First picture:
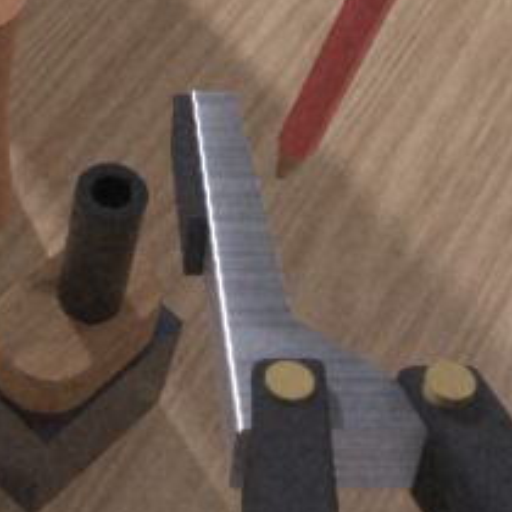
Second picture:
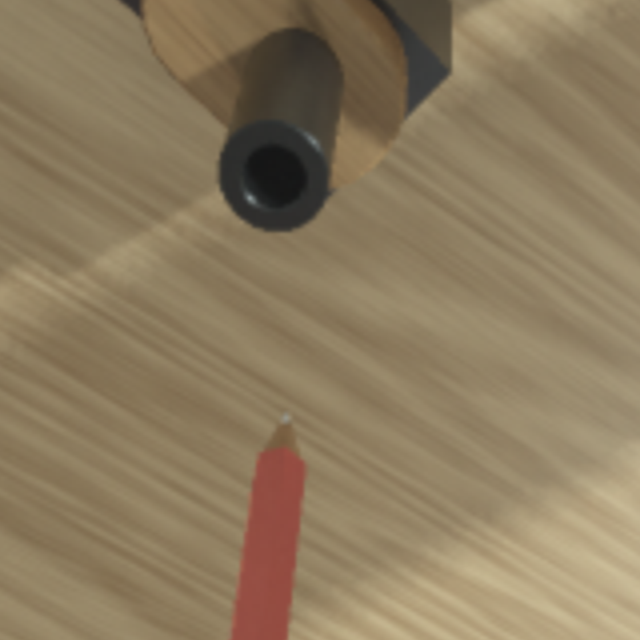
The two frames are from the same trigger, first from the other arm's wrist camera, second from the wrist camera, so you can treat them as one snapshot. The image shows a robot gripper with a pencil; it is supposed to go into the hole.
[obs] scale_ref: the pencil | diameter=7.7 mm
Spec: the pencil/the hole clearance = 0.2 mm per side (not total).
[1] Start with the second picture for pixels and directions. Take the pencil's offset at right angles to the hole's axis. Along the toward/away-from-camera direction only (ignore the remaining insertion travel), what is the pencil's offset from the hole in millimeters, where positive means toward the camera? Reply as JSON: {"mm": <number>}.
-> {"mm": -31.0}

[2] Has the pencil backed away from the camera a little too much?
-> Yes

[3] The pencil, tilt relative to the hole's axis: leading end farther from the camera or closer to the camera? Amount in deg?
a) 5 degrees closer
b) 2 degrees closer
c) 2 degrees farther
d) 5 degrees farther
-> a
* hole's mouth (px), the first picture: (112, 190)
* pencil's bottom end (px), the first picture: (275, 185)
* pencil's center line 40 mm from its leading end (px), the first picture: (345, 48)
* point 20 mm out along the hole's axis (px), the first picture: (125, 125)
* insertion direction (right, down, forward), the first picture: [-0.09, 0.66, 0.75]
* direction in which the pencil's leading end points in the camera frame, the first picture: [-0.18, 0.65, 0.74]
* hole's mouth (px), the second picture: (273, 178)
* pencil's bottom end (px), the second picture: (287, 415)
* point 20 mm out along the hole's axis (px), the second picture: (259, 241)
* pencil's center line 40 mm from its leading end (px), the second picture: (263, 598)
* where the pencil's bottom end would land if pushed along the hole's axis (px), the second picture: (289, 401)
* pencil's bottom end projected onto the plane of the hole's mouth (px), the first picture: (271, 197)
